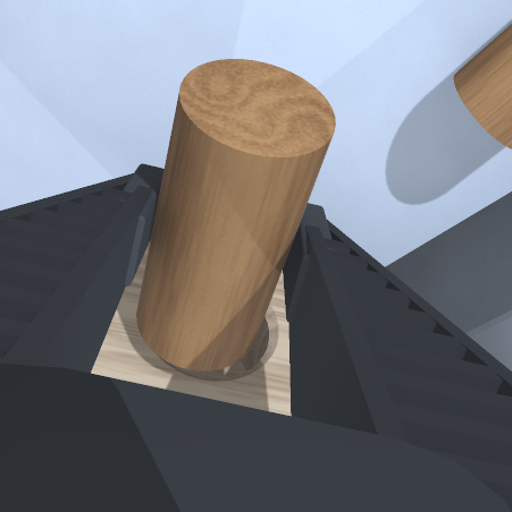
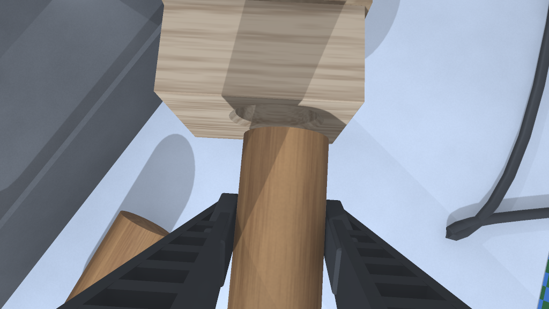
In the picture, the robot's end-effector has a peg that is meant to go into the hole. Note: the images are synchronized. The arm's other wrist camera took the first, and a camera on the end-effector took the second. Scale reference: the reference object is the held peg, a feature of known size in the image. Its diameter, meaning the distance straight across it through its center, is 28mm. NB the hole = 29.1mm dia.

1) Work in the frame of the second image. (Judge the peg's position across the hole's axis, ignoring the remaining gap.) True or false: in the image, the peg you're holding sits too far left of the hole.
False

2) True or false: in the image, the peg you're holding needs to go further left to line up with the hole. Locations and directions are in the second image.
True

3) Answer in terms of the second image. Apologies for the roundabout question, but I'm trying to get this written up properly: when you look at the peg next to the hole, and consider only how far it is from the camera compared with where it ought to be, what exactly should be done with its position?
Move it farther from the camera

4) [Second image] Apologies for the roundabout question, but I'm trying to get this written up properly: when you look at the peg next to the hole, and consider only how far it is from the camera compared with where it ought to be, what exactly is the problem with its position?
It's too close to the camera

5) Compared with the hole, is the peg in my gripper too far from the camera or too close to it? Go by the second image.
It's too close to the camera.
